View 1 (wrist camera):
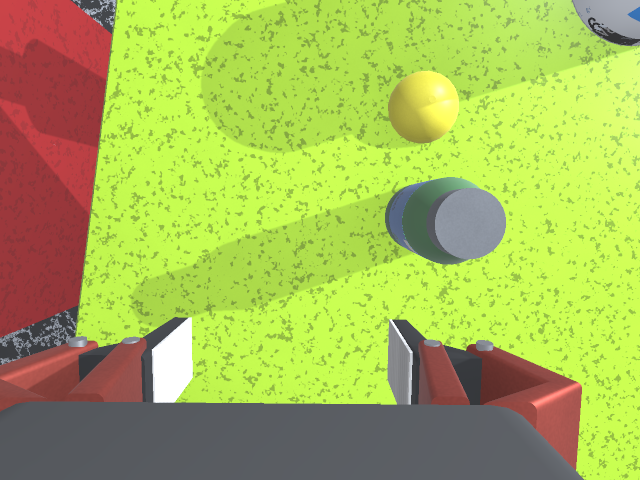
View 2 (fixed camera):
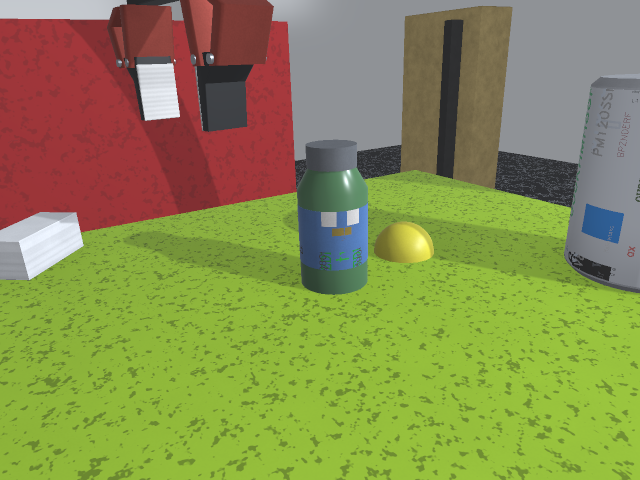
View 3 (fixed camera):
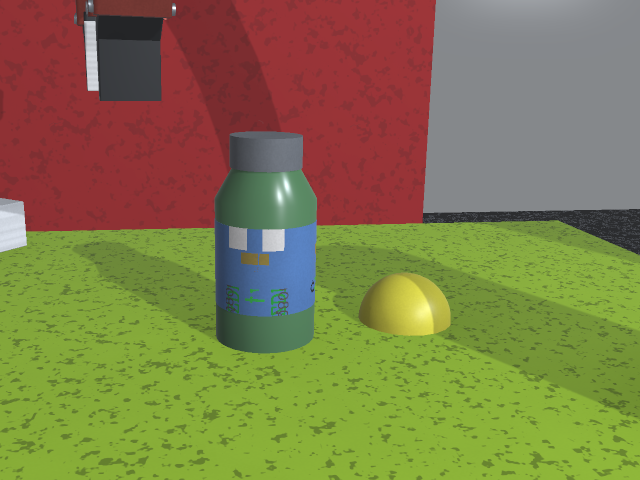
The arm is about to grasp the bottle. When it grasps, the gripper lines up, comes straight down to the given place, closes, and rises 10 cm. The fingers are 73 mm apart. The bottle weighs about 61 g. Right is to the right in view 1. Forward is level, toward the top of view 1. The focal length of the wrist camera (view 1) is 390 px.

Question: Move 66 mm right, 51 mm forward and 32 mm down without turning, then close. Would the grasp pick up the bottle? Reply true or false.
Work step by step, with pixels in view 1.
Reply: Open fingertips: (360, 210) and (524, 212)
Their height above the table: 60 mm
Way in: clear.
The fingers overlap it by 21 mm from their tips.
Width at the pads: 35 mm
Once gripped, the pads press on it about 30° from head-on.
Weight: about 61 g
Center of mass: (436, 219), 4 mm horizontally from the middle of where it's gripped
The pads can hold that.
Answer: true

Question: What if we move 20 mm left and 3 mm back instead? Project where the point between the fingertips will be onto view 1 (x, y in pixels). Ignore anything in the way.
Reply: (237, 357)

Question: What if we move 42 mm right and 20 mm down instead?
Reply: (392, 331)

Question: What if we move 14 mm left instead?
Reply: (253, 348)
